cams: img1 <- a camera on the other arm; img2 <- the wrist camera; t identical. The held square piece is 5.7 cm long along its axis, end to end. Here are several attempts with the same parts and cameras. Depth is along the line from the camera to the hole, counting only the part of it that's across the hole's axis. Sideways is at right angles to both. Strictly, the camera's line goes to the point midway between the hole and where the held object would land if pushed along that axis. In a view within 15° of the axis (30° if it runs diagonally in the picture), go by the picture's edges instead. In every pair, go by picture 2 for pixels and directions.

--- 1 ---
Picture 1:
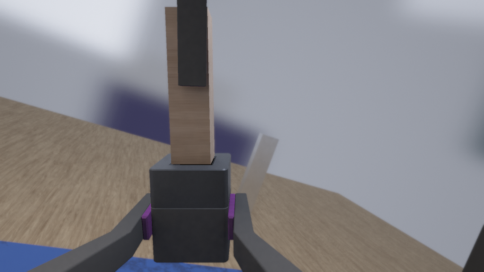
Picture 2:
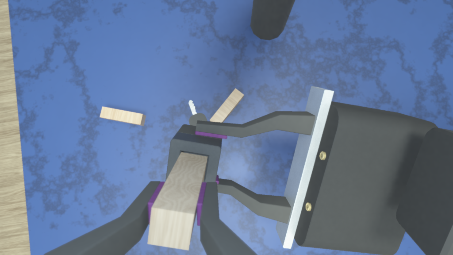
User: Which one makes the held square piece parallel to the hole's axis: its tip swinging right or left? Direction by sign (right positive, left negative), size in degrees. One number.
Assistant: 0
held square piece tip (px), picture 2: (192, 166)
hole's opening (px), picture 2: (192, 166)

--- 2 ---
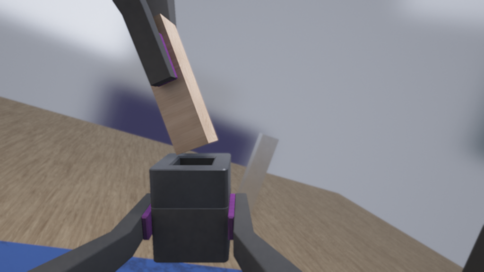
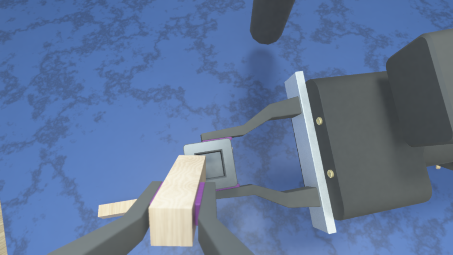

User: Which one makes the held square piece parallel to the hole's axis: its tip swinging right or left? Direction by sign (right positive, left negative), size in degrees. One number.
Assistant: -4
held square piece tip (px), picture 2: (192, 167)
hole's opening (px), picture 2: (210, 165)

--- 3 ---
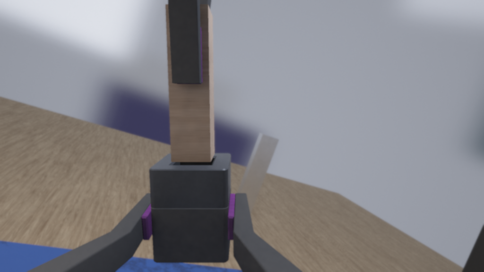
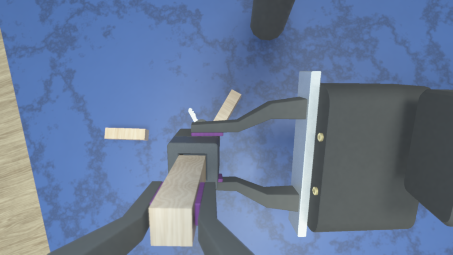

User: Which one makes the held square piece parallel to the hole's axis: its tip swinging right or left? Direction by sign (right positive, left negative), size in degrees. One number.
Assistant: 0
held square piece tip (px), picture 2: (192, 167)
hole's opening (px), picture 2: (192, 167)

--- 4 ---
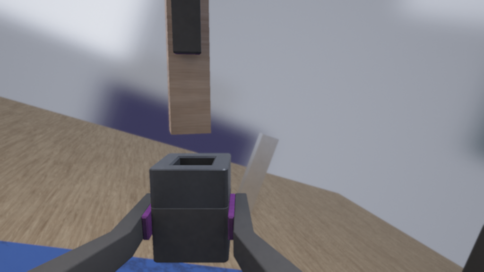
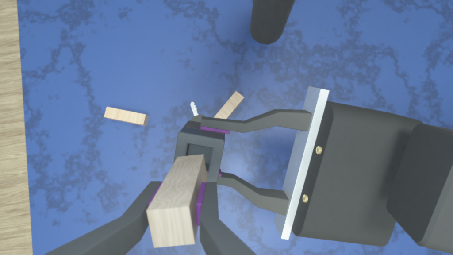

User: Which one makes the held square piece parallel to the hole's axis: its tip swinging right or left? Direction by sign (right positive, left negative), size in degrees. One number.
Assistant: 0
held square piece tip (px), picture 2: (192, 167)
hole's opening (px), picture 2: (197, 158)
